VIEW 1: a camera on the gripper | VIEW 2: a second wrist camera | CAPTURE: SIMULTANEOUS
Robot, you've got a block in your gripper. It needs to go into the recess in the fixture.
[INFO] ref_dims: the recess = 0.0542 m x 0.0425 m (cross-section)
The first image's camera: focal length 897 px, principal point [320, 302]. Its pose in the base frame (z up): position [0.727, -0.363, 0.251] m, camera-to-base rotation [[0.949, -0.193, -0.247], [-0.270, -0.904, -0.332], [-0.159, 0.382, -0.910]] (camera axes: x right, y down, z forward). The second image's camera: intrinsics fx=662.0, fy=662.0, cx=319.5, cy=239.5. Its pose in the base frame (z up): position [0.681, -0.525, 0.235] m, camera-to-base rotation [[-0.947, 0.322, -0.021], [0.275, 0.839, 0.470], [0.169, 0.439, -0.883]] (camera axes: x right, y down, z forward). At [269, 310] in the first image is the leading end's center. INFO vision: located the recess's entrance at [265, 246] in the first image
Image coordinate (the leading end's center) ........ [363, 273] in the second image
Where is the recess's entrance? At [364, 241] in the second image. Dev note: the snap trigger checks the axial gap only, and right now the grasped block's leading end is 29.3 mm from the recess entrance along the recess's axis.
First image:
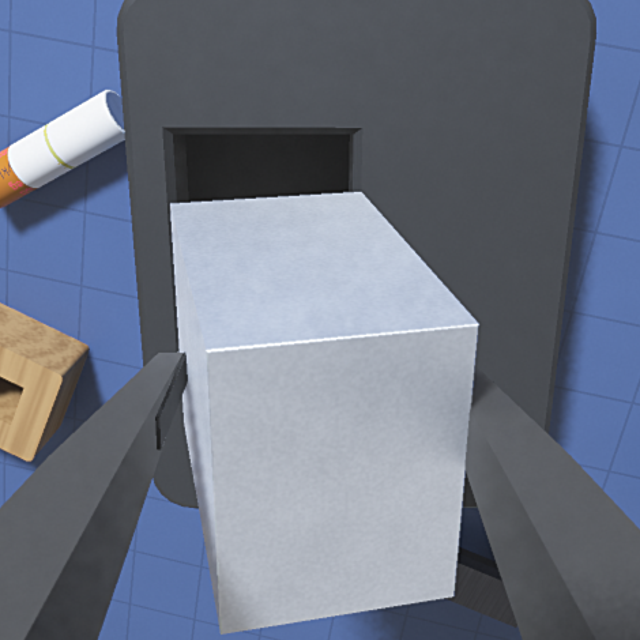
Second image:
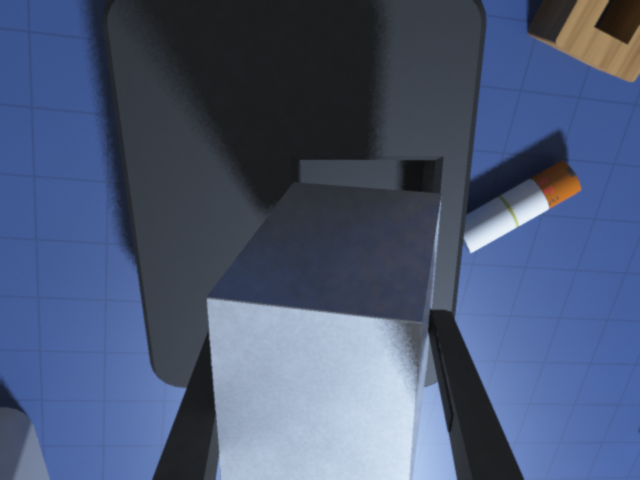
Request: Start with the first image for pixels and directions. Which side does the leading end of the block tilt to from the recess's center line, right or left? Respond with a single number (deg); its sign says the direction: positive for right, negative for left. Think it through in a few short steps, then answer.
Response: Leading end at [269, 310]
50 mm back along its center line: [321, 434]
If it were straight, that would be at [256, 430]
The difference has a component of 65.4 px right
At about 6.01 px/mm, that's 65.4 / 6.01 = 10.9 mm
Its back end leans asin(10.9 / 50) = 13° that way, so its leading end points left
Answer: -13
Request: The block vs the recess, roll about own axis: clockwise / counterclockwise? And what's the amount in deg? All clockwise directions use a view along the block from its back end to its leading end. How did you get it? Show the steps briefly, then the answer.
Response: Across its leading end, its midline runs from [177, 319] to [357, 303]
Matched to the recess, that would run from [177, 319] to [357, 303]
So it's rolled about 0°
Answer: 0°
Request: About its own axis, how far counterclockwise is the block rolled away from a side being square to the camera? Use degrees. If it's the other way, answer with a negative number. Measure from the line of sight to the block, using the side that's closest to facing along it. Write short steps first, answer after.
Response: Across its leading end, its midline runs from [177, 319] to [357, 303]
Square to the camera, that would run from [184, 346] to [353, 275]
So it's rolled about 20° clockwise
Answer: -20
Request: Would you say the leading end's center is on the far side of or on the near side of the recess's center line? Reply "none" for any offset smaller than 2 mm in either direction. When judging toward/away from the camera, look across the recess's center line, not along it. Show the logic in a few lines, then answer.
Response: The first image: leading end at [269, 310], recess at [265, 246]
The second image: leading end at [363, 273], recess at [364, 241]
Let g be the gap along the axis, d the offset away from the first image's camera, and s the offset to the right in the first image
s ≈ 2.9 mm
In the first image it looks 13.7 mm out along the axis: 0.33 g + 0.94 d - 0.02 s = 13.7
In the second image it looks 8.8 mm out along the axis: 0.45 g - 0.86 d - 0.25 s = 8.8
Solving: g = 29.4 mm, d = 4.3 mm
Answer: Far side
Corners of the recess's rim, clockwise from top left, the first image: [171, 135], [353, 136], [349, 346], [184, 346]
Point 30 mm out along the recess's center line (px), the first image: [258, 292]
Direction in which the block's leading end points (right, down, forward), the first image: [-0.22, -0.41, 0.89]
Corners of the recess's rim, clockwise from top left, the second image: [297, 162], [436, 162], [424, 312], [300, 312]
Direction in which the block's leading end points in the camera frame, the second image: [0.22, -0.41, 0.89]
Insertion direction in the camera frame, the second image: [0.00, -0.45, 0.90]
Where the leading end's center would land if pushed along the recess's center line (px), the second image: [357, 228]
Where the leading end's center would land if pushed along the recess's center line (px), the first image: [274, 263]
